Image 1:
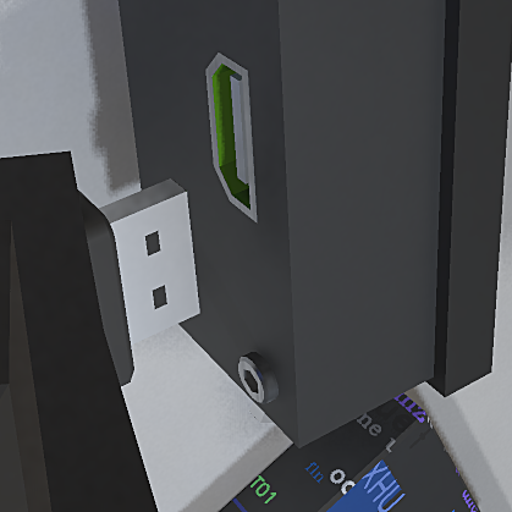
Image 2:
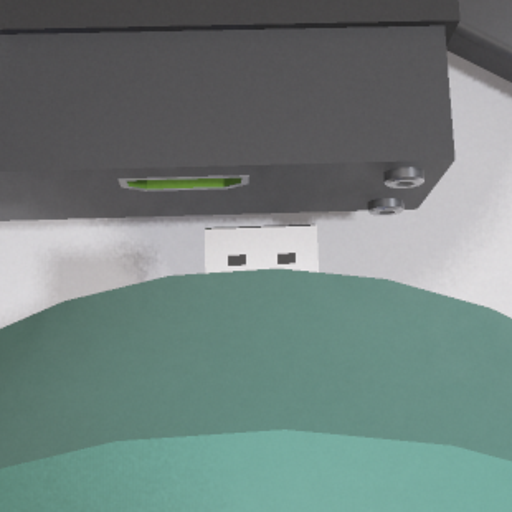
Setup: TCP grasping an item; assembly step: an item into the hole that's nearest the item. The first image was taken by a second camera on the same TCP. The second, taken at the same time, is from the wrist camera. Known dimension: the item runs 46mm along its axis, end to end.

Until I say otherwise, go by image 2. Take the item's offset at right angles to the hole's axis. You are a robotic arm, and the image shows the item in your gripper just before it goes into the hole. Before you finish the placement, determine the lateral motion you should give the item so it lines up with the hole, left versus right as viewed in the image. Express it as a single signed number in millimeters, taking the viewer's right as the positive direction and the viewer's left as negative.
-9.5 mm

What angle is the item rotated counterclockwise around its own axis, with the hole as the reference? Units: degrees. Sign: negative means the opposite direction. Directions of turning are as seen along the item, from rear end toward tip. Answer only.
1
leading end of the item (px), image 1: [182, 241]
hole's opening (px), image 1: [230, 133]
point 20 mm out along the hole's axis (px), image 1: [38, 212]
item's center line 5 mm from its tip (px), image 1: [137, 261]
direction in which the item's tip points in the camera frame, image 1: [0.89, -0.32, 0.33]
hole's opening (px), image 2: [184, 183]
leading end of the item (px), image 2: [260, 229]
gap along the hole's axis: 6.2 mm
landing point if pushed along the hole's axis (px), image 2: [258, 181]
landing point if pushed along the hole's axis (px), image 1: [237, 217]
